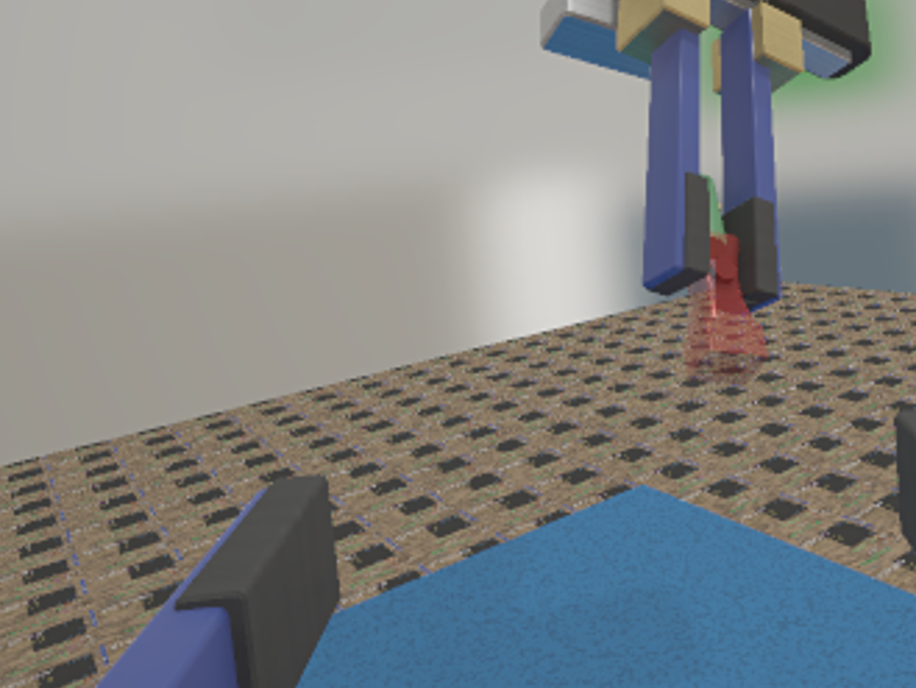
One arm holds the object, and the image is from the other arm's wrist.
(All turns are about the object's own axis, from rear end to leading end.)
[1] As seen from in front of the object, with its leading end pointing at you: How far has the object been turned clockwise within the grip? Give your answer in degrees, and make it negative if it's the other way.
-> -12
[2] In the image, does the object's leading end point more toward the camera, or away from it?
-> Toward
